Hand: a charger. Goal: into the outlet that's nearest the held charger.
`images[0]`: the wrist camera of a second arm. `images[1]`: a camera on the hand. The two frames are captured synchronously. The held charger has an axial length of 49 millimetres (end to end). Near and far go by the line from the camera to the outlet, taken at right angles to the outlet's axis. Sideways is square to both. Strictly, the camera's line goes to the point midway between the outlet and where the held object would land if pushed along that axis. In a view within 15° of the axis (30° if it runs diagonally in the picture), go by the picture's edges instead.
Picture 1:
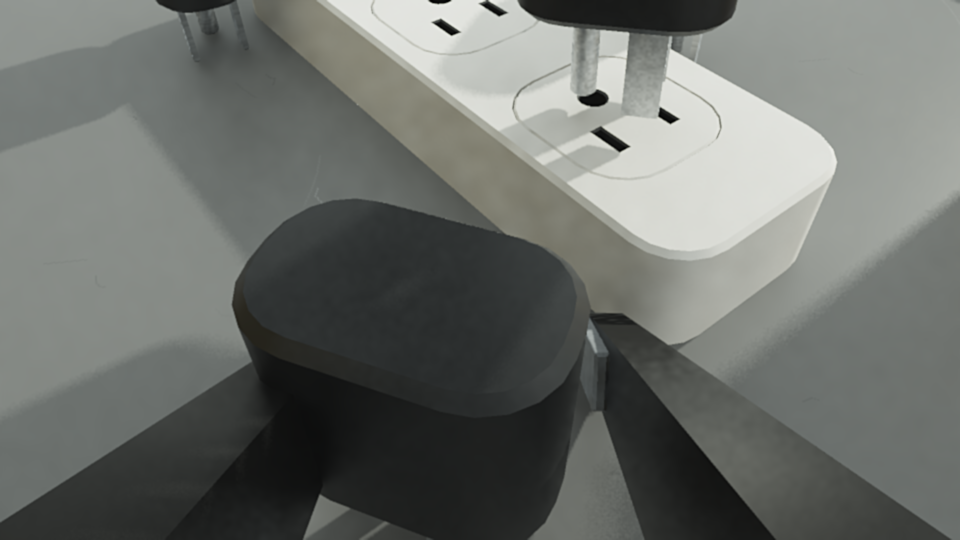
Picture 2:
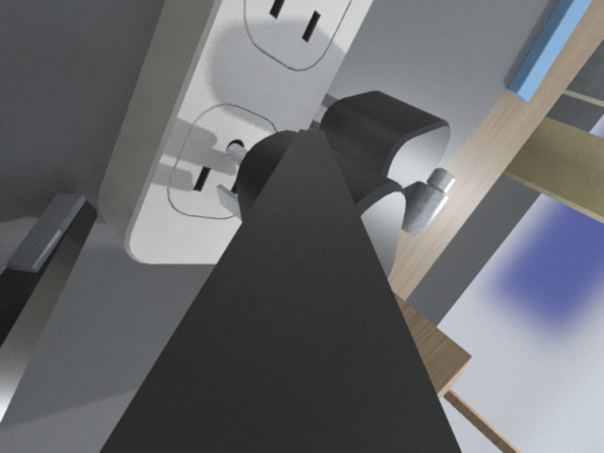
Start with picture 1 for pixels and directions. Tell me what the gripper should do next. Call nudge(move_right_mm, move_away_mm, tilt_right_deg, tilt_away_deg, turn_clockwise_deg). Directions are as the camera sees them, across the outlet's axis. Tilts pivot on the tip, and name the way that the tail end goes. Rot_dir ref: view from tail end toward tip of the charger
nudge(0.5, -1.0, 2, -3, 36)
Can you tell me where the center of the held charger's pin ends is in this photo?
(615,94)
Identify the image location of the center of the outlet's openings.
(615,112)
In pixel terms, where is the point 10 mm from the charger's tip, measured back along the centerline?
(620,42)
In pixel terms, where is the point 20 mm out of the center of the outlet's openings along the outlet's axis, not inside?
(630,10)
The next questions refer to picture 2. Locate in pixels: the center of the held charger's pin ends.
(235,169)
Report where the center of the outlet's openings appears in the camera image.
(227,167)
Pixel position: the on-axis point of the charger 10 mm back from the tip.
(257,184)
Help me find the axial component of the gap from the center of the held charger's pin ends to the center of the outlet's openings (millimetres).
3.2
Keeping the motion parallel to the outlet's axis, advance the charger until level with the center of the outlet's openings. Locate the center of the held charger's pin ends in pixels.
(229,164)
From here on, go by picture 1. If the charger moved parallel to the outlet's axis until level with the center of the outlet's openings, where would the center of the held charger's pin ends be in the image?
(612,108)
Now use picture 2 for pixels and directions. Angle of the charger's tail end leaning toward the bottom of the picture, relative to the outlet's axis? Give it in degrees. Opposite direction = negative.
-4.1
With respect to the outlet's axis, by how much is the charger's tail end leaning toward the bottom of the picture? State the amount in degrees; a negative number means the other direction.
-4.1
